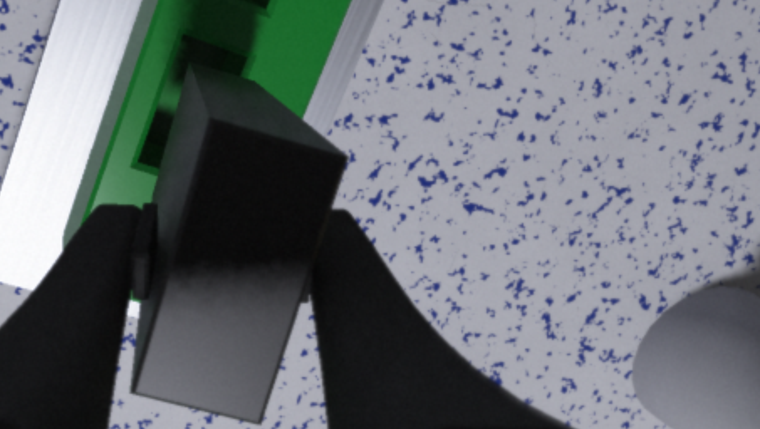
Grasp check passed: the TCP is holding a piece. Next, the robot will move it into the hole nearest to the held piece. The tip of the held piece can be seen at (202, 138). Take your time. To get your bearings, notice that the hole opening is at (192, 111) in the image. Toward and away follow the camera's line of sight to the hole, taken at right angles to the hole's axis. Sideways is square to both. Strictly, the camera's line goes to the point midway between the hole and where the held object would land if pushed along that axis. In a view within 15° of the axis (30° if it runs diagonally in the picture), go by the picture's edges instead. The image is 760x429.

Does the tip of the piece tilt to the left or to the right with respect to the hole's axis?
Right
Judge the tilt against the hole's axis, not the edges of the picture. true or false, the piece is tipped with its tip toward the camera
false
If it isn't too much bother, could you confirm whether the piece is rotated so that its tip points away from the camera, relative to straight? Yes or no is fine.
Yes
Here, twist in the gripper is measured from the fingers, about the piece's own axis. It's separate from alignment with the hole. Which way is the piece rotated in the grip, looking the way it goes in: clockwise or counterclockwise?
clockwise
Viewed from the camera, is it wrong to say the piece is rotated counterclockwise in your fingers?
Yes
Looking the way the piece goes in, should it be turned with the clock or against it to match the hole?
With it
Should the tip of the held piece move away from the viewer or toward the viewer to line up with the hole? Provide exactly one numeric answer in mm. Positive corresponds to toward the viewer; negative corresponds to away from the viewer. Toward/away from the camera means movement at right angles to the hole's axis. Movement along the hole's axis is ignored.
+3
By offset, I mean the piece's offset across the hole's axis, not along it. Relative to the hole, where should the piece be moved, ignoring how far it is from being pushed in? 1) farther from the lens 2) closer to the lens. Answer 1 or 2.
2
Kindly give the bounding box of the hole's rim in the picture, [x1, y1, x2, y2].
[137, 34, 249, 183]
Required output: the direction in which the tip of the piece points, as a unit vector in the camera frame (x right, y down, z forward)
[-0.05, -0.23, 0.97]
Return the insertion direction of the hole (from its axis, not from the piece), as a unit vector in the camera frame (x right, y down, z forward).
[-0.15, -0.36, 0.92]
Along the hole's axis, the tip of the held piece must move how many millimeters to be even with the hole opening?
14 mm
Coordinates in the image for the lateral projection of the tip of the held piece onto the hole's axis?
(200, 126)
